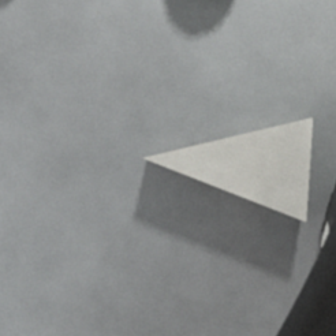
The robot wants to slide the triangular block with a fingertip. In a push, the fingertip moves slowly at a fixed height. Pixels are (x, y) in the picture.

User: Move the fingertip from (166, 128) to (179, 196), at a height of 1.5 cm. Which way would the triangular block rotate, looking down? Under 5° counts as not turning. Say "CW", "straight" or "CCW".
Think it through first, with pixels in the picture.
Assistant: In the picture, it goes mostly down.
The center of mass is at (252, 166).
The push's line passes left of the center of mass.
Pushing down, left of the center of mass, turns it counterclockwise.
Answer: CCW
